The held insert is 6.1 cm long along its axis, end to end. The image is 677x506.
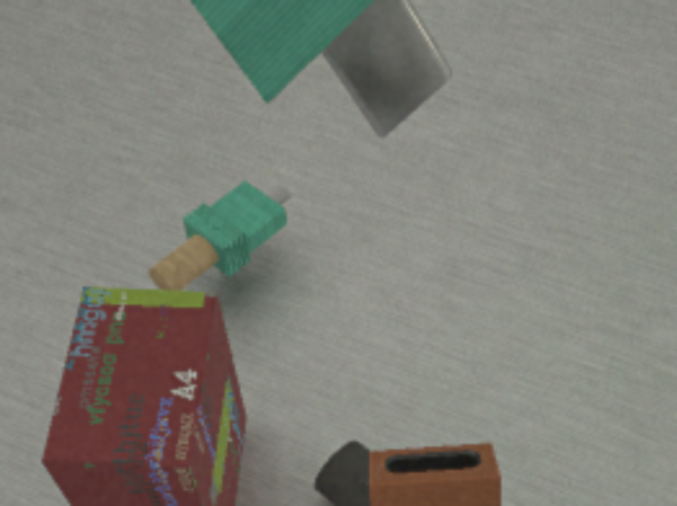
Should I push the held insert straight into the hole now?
Not yet. Tilt the held insert's back end 33.7° right and 2.1° to the far side, pivoting on its tip. Shift the held insert 14.4 mm to the near side. Then guide it straight in.
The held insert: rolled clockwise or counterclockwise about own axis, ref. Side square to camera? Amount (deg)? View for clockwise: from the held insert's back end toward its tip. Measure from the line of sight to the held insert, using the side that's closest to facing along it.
Clockwise, 1.1°
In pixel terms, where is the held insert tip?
(416, 106)
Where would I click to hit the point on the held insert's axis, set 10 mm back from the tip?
(350, 3)
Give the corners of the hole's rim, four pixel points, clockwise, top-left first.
(387, 456), (475, 450), (479, 466), (388, 472)
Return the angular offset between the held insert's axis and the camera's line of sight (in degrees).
82.9°
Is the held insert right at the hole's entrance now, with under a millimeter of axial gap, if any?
No
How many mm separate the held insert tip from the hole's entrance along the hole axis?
30.0 mm
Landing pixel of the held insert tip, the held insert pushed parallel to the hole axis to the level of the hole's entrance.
(428, 404)
